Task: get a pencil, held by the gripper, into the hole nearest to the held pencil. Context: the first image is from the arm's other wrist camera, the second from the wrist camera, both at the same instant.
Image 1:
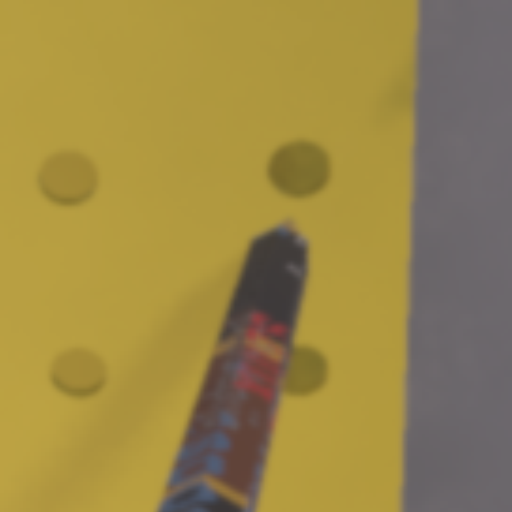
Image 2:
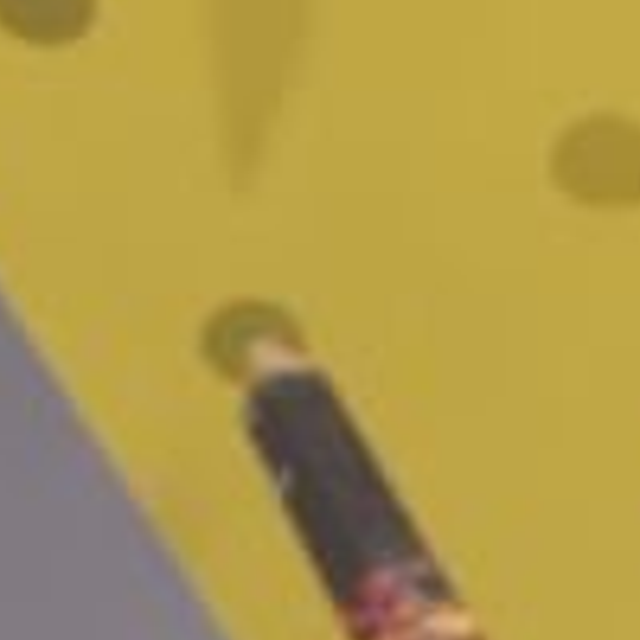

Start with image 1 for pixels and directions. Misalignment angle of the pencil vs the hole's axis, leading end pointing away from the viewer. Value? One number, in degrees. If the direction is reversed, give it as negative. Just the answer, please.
8
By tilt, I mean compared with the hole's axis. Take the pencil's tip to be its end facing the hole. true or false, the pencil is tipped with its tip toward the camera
false
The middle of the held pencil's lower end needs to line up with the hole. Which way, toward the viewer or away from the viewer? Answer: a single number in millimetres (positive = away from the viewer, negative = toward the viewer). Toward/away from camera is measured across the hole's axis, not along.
-3.2
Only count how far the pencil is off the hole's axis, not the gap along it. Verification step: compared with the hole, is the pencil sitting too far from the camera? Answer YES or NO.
YES
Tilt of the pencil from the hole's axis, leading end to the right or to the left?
right
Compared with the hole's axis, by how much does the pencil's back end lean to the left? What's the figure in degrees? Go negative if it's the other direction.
8
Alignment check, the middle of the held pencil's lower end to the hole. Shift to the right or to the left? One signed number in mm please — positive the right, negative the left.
2.7
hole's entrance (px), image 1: (299, 169)
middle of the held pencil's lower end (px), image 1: (289, 221)
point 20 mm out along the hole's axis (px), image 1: (315, 227)
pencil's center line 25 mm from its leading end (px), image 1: (272, 284)
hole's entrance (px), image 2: (252, 348)
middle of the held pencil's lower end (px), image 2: (250, 336)
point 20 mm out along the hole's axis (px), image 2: (254, 454)
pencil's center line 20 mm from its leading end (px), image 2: (311, 447)
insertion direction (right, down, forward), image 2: [-0.13, -0.47, 0.87]
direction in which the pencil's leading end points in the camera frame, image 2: [-0.32, -0.47, 0.82]
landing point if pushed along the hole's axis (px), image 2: (250, 295)
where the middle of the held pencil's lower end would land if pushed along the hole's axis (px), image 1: (283, 196)
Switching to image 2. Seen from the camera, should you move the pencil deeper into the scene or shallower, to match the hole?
Deeper
